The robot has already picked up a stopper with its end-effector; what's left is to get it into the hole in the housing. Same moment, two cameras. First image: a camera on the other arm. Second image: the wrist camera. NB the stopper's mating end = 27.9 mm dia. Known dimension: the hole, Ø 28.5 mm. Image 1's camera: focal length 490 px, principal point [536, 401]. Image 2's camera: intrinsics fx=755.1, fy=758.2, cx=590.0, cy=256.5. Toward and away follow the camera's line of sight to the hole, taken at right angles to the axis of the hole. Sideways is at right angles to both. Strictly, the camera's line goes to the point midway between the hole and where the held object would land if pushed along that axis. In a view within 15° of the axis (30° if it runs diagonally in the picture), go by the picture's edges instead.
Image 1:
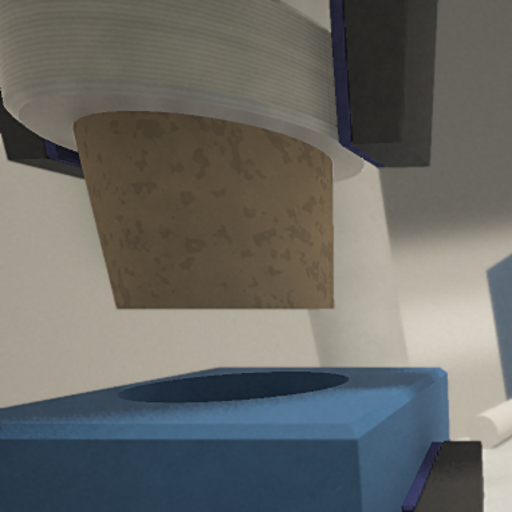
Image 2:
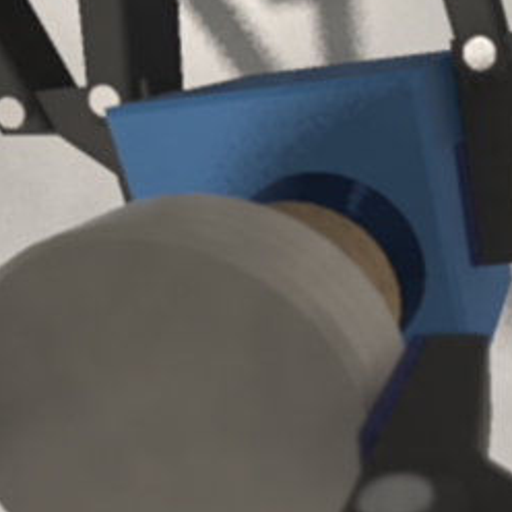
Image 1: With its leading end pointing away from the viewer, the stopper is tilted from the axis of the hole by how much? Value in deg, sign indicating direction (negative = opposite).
0.1
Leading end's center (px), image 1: [235, 309]
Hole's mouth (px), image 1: [244, 384]
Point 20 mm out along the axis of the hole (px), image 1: [228, 241]
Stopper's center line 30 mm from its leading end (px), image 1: [208, 75]
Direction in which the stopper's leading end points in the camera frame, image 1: [0.00, 0.98, 0.19]
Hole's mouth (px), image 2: [327, 268]
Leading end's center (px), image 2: [301, 297]
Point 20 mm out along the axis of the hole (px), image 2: [270, 326]
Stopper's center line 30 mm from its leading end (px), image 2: [180, 419]
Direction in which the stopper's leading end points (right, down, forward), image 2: [0.01, -0.32, 0.95]
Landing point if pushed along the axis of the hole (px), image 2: [329, 269]
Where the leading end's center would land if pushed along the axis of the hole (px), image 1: [244, 384]
